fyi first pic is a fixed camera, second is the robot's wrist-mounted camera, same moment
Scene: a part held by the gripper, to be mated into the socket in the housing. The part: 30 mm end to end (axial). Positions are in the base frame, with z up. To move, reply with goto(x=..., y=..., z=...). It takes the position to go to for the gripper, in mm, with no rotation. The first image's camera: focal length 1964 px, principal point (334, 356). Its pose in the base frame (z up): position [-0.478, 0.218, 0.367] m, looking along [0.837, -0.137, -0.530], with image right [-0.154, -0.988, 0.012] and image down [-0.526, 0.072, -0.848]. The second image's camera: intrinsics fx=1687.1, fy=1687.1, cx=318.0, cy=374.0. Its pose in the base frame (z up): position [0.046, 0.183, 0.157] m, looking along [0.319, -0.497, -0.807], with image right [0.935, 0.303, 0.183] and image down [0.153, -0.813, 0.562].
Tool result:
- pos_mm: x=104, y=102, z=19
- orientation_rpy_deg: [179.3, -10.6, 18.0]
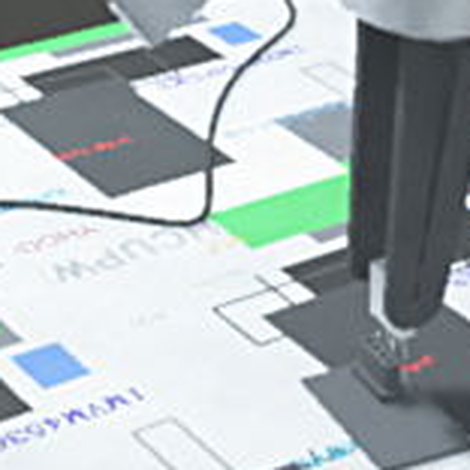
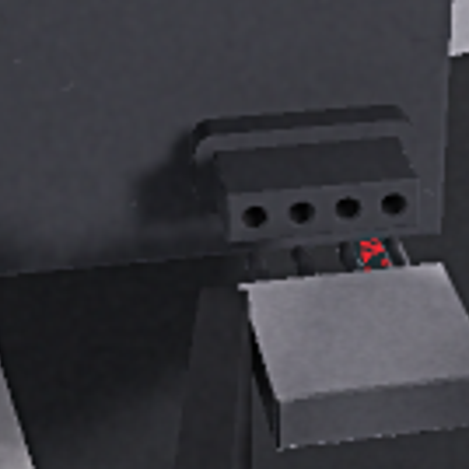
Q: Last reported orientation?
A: [179.3, -10.6, 18.0]

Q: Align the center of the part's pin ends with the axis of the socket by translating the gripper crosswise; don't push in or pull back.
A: goto(x=103, y=107, z=19)

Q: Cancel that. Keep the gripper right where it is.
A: goto(x=104, y=102, z=19)
